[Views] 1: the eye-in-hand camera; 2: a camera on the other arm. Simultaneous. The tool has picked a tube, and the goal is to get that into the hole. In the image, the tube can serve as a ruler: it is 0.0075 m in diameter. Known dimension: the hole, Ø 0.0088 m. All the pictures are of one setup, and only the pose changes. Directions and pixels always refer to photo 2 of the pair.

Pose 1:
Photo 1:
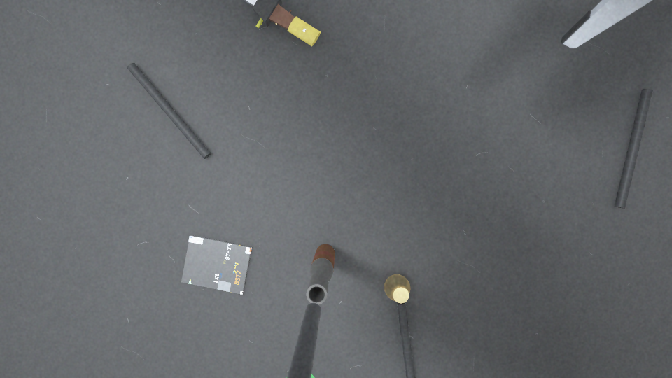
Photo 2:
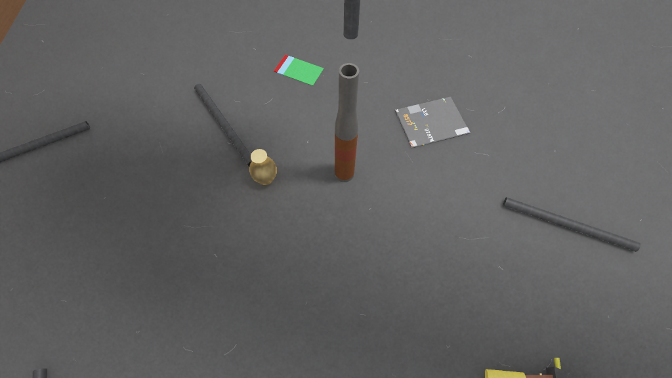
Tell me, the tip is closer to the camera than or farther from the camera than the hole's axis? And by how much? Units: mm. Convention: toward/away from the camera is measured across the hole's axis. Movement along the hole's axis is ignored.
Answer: 0 mm
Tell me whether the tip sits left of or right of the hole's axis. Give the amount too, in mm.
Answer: 0 mm
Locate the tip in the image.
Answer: [350, 34]

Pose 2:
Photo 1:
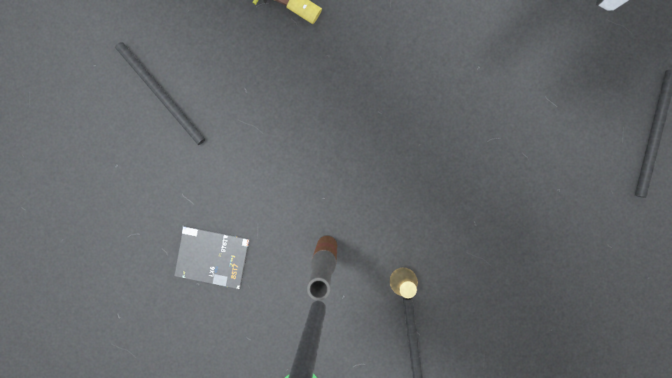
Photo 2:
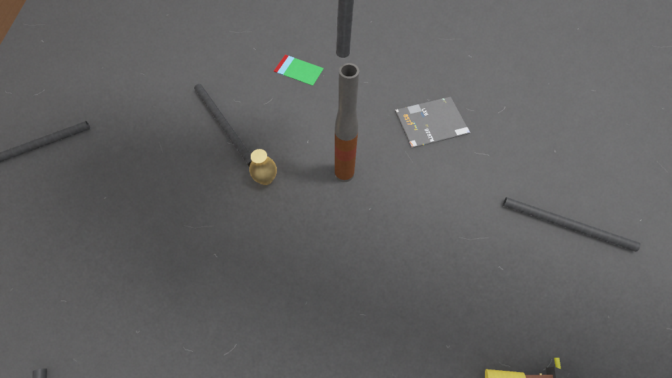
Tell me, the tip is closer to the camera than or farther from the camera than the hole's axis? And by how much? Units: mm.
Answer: Farther, 6 mm
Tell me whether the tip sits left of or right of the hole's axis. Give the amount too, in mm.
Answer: Left, 4 mm
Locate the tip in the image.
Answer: [342, 52]

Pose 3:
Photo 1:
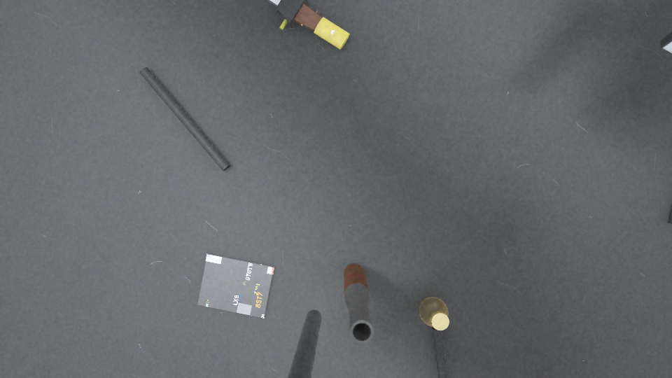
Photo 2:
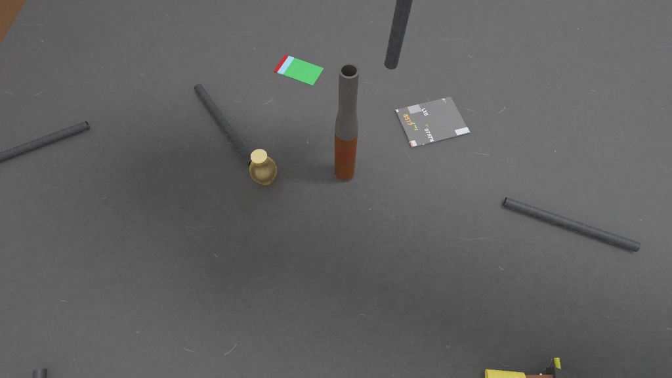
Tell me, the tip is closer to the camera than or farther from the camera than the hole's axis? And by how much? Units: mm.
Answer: Farther, 7 mm
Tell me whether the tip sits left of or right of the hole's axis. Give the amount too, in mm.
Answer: Right, 23 mm
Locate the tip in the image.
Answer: [390, 64]

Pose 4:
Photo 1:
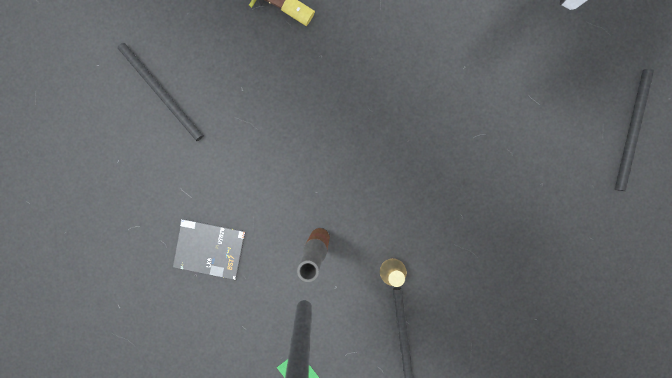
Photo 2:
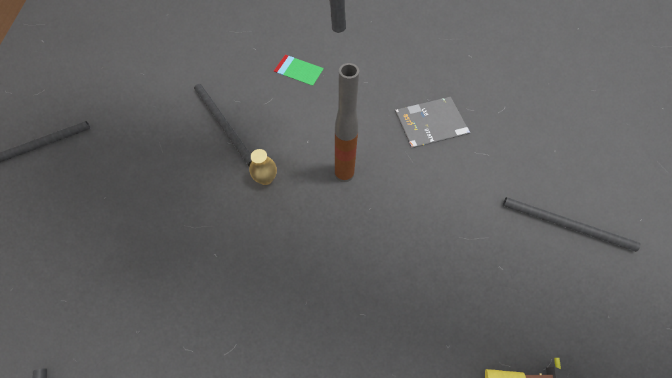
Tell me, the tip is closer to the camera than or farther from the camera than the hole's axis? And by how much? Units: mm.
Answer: Farther, 11 mm
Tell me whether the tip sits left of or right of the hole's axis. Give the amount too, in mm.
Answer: Left, 6 mm
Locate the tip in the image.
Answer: [338, 27]

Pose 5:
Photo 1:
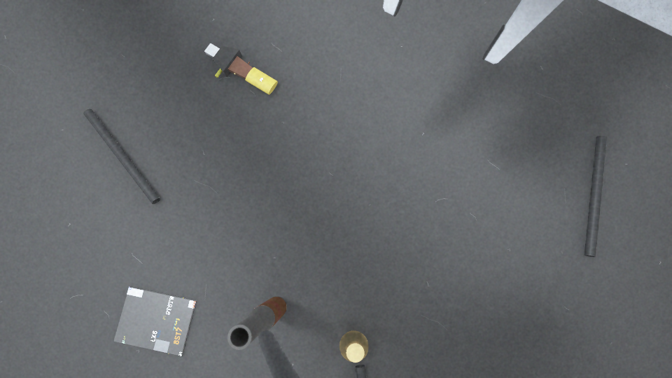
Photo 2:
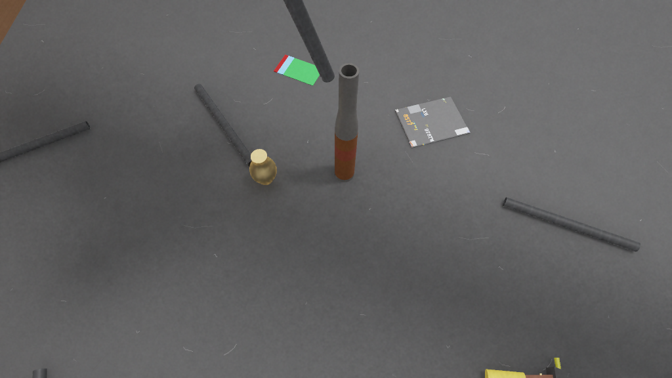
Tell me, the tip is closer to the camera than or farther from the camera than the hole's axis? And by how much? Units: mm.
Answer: Closer, 6 mm
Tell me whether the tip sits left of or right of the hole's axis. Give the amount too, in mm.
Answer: Left, 12 mm
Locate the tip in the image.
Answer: [328, 76]

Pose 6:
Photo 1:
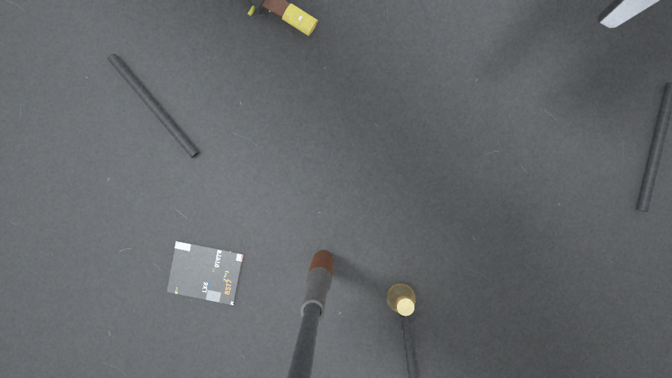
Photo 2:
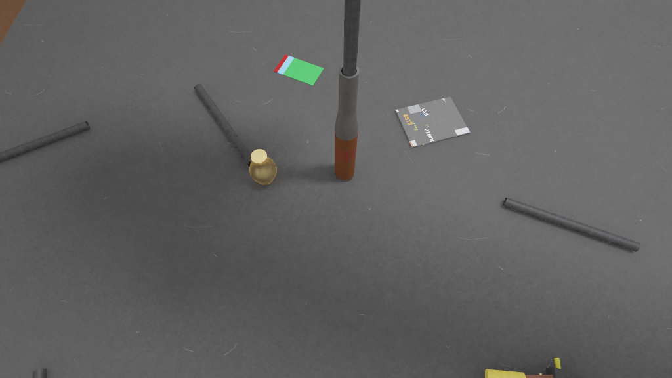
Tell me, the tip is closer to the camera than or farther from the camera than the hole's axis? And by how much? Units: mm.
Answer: 0 mm
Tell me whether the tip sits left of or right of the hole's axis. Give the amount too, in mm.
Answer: 0 mm
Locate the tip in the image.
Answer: [349, 71]
